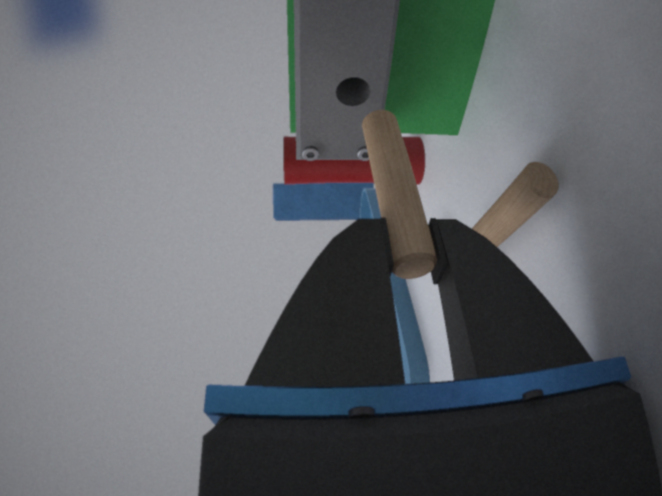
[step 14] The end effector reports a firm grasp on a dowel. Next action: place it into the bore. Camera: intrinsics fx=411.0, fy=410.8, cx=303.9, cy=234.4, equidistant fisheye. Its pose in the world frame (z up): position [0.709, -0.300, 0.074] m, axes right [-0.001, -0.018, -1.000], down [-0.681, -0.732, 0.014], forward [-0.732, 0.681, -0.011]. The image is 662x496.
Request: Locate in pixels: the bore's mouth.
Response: [353, 92]

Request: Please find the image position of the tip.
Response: [379, 122]

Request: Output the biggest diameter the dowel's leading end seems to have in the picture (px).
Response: 29

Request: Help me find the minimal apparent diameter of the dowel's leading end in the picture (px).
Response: 22

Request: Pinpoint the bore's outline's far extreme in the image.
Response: [356, 105]

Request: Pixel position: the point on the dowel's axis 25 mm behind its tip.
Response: [392, 174]

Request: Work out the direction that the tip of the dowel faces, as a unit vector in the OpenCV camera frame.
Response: [-0.04, -0.81, 0.59]

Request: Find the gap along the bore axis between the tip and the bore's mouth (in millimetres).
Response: 11.0

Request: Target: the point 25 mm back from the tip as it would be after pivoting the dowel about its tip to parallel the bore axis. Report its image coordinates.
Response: [391, 172]

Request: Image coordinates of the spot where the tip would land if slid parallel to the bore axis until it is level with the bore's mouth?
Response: [374, 103]

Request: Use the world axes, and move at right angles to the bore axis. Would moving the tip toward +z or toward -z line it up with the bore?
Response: +z

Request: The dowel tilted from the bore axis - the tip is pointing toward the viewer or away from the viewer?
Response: toward

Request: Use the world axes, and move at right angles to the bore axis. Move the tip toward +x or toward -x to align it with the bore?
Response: +x

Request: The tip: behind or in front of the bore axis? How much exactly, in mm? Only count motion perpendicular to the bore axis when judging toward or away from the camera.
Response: 6.9 mm behind

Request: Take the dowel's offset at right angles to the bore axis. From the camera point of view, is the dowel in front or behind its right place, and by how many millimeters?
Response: Behind, 6.9 mm

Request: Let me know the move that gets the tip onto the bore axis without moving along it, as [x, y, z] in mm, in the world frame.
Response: [4.9, -0.4, 8.0]

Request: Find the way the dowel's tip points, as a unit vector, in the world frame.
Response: [0.12, 0.99, 0.02]

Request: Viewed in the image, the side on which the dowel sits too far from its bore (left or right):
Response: Right
